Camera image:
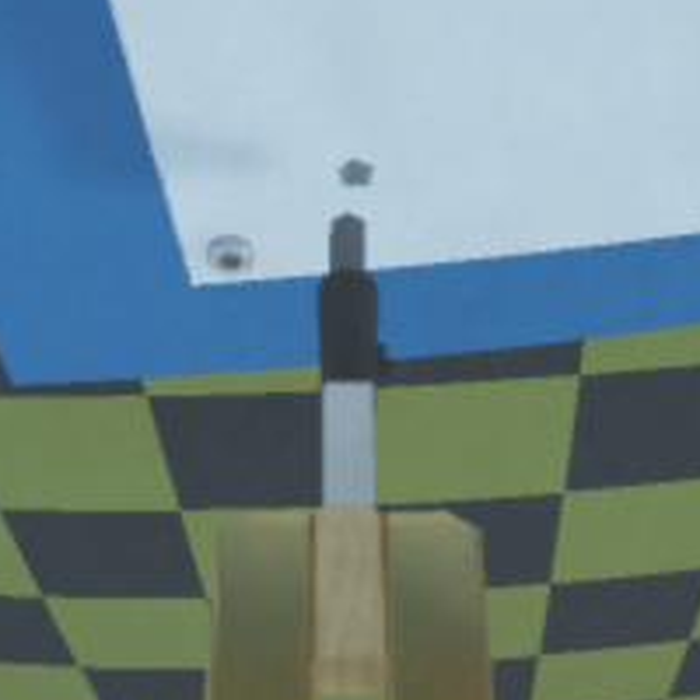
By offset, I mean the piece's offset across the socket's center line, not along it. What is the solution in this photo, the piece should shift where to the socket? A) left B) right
B
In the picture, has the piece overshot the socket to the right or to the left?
It has overshot to the left.
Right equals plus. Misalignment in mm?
-0.9 mm
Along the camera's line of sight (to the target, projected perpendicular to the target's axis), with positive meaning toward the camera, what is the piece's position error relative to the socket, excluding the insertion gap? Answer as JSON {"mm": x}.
{"mm": 1.2}
